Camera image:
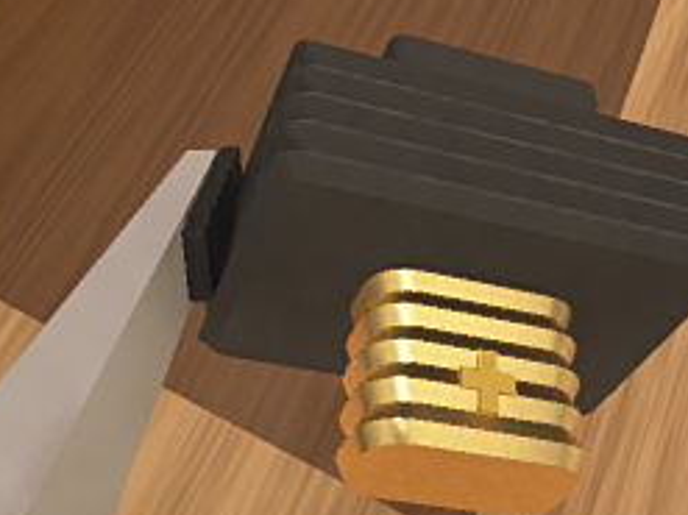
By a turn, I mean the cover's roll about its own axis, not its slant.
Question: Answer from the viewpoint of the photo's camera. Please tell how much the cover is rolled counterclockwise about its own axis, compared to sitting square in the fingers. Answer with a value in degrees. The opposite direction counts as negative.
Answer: -22
